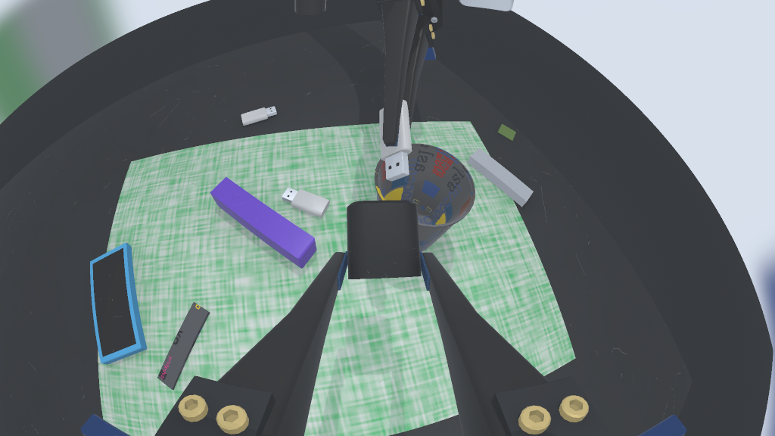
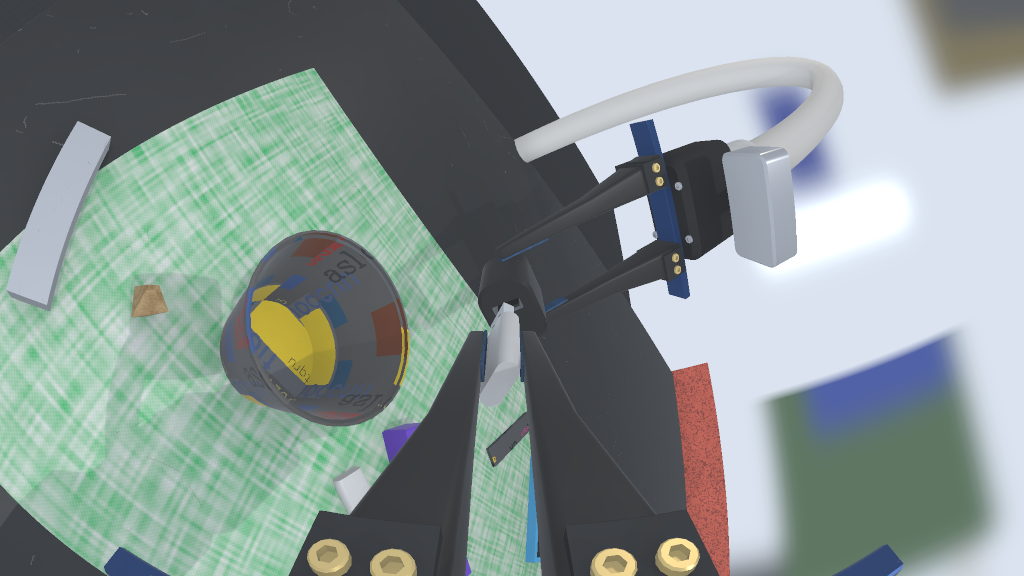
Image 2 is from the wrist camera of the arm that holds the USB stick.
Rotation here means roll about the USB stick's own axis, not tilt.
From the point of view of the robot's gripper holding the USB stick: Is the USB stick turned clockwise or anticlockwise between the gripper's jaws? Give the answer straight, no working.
Clockwise
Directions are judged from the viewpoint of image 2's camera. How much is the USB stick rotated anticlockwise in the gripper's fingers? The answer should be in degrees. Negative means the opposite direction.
-26
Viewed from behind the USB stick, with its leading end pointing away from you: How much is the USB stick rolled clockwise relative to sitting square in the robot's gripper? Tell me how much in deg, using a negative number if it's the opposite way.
26
